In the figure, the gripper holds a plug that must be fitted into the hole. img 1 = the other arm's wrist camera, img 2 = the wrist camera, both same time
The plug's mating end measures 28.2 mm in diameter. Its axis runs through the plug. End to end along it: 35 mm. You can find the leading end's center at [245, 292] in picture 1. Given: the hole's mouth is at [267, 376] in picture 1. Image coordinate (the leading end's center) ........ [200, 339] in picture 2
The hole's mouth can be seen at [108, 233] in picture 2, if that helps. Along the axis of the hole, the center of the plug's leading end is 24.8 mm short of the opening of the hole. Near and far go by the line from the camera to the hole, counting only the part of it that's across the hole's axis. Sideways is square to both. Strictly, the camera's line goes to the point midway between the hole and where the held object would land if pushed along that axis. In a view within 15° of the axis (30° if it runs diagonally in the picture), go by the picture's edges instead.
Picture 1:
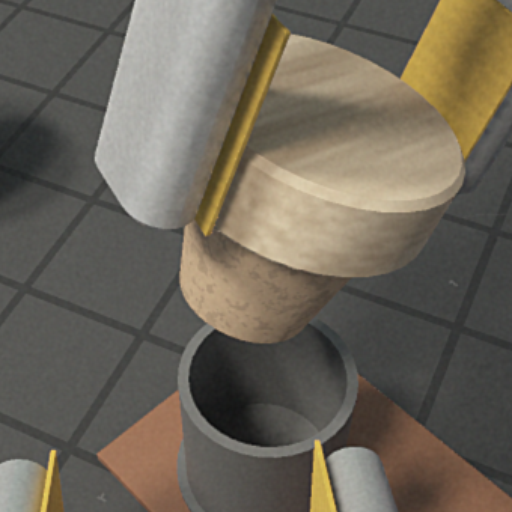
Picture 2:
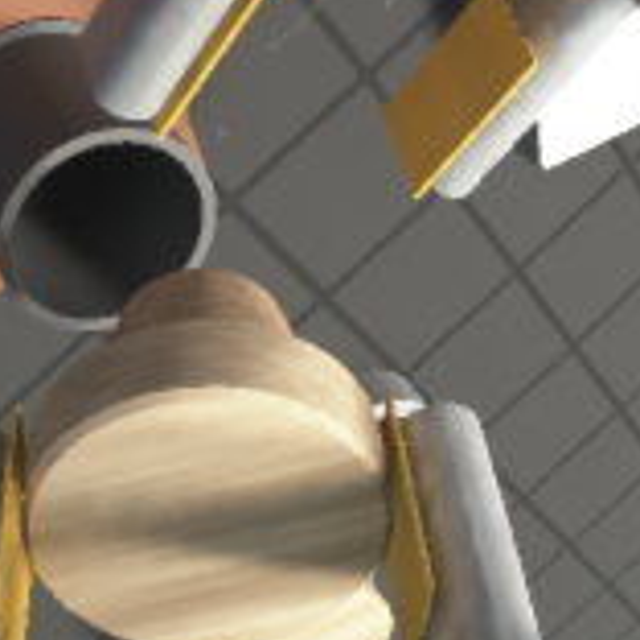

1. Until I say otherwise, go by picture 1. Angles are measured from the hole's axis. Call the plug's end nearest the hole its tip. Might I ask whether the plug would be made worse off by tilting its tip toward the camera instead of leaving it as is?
Yes
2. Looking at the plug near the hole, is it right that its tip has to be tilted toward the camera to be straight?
No
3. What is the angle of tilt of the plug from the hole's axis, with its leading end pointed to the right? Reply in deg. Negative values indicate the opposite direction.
-18
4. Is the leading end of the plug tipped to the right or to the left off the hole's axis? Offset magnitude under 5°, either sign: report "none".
Left
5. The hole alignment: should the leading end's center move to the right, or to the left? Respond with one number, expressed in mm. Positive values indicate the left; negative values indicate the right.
-4.2
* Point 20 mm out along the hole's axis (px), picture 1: [271, 309]
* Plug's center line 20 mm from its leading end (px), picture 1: [290, 193]
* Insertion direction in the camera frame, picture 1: [0.03, 0.60, 0.80]
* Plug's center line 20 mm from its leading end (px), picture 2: [204, 446]
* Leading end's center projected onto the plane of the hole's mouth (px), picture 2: [135, 239]
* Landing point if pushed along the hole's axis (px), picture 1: [243, 377]
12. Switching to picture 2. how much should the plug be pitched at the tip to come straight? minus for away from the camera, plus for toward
+9°
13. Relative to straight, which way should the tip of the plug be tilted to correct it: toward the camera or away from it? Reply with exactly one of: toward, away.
toward
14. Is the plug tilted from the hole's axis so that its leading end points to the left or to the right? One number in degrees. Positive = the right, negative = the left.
+18
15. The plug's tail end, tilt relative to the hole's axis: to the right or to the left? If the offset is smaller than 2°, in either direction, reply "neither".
Left
